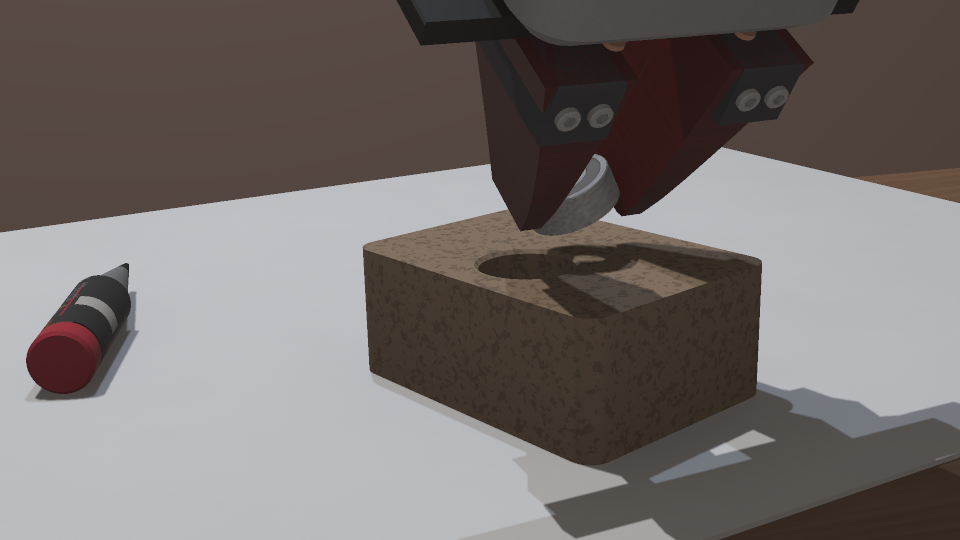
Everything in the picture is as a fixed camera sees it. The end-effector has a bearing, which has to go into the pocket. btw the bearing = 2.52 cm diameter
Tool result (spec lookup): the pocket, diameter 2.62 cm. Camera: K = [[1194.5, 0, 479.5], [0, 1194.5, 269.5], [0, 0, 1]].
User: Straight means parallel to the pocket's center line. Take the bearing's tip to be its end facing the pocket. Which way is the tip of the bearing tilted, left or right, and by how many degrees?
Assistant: Right, 21 degrees
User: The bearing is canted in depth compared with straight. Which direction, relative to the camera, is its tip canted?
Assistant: Away from the camera
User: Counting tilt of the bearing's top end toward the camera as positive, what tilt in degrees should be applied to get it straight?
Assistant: -14°
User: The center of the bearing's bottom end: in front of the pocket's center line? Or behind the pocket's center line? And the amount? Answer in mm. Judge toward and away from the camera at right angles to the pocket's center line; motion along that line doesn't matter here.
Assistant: 8 mm behind
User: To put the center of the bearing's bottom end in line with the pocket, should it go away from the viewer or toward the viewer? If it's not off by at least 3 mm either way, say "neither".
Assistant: toward
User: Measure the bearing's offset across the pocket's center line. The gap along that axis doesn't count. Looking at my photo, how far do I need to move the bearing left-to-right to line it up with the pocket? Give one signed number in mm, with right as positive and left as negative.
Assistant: -13 mm
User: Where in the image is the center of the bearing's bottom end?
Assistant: (574, 207)
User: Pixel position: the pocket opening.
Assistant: (527, 263)
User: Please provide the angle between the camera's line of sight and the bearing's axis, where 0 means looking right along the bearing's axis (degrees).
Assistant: 63
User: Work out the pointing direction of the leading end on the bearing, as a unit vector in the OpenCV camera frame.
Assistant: [0.39, 0.79, 0.46]
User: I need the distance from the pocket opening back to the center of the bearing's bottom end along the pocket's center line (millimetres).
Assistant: 13
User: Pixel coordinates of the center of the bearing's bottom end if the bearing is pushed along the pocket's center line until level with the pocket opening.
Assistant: (575, 254)
